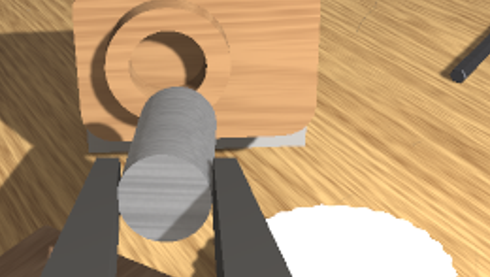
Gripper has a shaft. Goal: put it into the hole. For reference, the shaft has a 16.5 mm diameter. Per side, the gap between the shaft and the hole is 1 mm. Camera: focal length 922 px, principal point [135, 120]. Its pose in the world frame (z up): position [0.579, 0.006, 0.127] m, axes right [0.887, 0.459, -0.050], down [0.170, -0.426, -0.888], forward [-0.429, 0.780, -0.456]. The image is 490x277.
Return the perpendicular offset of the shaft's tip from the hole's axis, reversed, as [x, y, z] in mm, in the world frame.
[-1.6, -0.8, 1.9]
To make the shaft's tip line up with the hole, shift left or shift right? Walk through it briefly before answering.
Tip at [177, 123], hole at [167, 67]
Gap along the axis ≈ 25.4 mm
Pushed straight in, it lands at [175, 74]
Its miss has a component of 7.7 px right
Scale that way ≈ 4.2 px/mm
Offset = 7.7 / 4.2 = 1.8 mm
Answer: left
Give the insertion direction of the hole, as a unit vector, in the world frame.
[-0.44, 0.90, 0.00]
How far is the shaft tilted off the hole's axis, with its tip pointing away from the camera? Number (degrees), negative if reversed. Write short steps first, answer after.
If it were straight, the shaft would be seen about 27° from end-on
It's seen about 19° from end-on
Its back end leans 27 - 19 = 8° closer to the camera, so its tip points farther from the camera
Answer: 8
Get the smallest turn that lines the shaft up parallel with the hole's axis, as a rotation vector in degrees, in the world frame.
[8, 4, 4]
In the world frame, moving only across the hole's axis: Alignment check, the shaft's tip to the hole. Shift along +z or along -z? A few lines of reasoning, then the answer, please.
Move right ≈ -1.8 mm, along [0.90, 0.44, 0.00]
Move farther from the camera ≈ -1.9 mm, along [0.00, 0.00, -1.00]
z: -1.8 × 0.0 + -1.9 × -1.0 = 1.9 mm
Answer: +z
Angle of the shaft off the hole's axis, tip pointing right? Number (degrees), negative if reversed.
4
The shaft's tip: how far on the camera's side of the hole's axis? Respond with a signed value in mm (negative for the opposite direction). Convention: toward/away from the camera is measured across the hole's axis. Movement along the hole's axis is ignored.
-1.9
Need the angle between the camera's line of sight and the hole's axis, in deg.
24°
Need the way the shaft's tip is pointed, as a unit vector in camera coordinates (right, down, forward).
[0.10, -0.32, 0.94]
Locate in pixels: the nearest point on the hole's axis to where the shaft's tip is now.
[169, 115]
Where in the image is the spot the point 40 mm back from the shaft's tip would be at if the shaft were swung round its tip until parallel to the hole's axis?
[182, 228]
